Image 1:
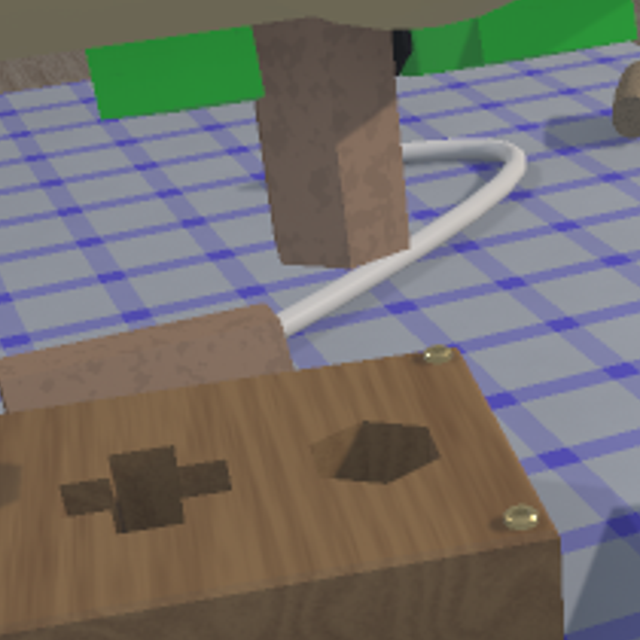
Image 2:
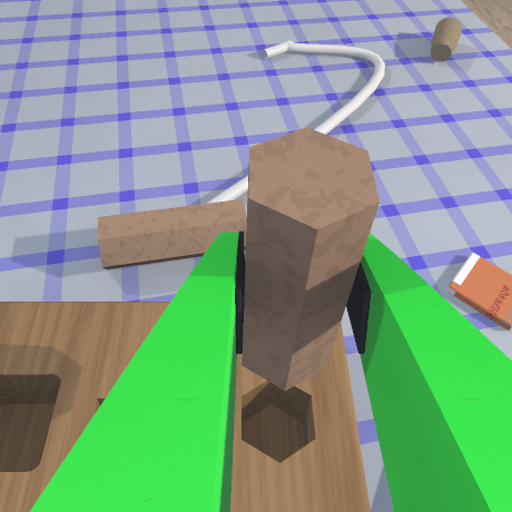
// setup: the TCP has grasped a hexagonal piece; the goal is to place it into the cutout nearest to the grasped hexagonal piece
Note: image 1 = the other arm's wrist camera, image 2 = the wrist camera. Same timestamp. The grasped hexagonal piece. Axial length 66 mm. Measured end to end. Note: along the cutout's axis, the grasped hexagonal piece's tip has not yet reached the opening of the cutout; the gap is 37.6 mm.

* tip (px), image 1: (341, 243)
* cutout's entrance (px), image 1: (374, 451)
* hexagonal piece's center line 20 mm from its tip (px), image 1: (327, 125)
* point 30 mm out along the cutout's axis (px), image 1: (356, 297)
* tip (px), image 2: (283, 343)
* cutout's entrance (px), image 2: (277, 416)
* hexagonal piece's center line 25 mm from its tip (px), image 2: (291, 294)
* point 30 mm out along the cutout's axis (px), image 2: (284, 377)
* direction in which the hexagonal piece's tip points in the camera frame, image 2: [-0.04, 0.70, 0.71]
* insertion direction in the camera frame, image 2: [-0.04, 0.70, 0.71]
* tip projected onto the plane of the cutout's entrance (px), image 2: (274, 396)
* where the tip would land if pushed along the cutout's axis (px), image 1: (365, 436)

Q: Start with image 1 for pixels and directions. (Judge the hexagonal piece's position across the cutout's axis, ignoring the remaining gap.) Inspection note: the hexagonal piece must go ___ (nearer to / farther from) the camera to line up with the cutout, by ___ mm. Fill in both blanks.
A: Nearer to, 6 mm

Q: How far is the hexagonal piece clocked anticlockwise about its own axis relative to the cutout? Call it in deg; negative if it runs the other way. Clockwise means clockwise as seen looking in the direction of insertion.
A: -1

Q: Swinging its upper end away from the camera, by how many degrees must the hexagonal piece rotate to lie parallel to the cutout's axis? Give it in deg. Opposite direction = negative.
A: 0
